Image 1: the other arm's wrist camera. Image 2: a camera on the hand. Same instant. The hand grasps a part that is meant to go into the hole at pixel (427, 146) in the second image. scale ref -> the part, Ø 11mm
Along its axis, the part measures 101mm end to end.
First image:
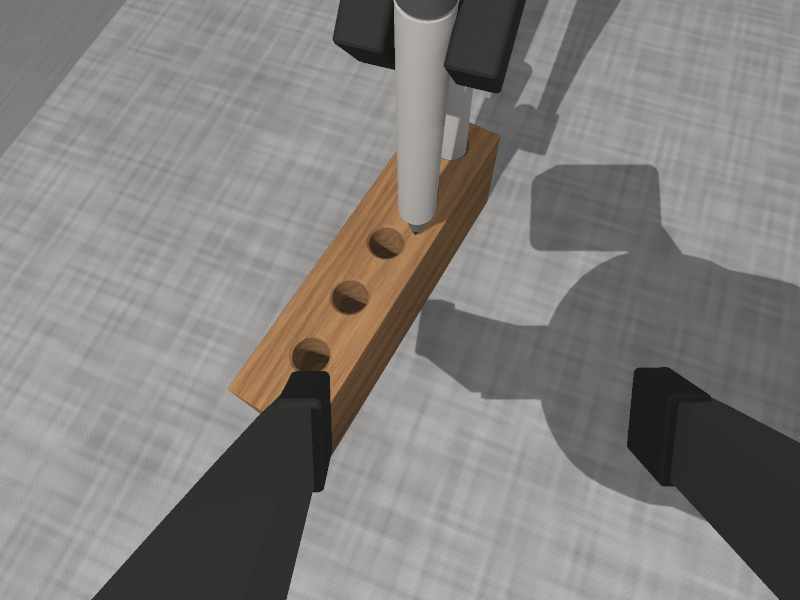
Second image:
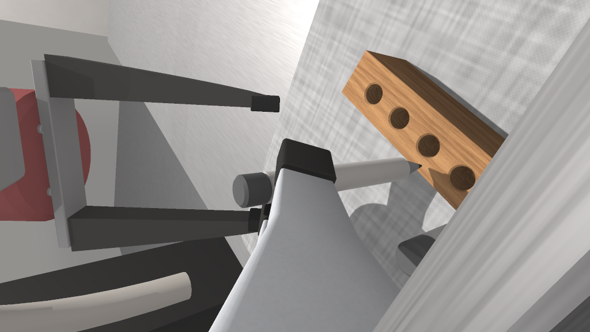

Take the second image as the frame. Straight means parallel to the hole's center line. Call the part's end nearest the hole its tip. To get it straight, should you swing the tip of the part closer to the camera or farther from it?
farther
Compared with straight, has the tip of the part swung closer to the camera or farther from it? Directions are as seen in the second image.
closer
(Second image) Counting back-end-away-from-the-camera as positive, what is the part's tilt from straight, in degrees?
4 degrees
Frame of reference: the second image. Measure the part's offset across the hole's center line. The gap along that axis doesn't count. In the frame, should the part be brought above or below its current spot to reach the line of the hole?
Above
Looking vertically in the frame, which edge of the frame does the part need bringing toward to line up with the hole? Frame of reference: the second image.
The top edge
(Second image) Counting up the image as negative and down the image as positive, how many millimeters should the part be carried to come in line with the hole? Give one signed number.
-9 mm
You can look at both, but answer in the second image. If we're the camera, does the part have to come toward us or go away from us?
toward us
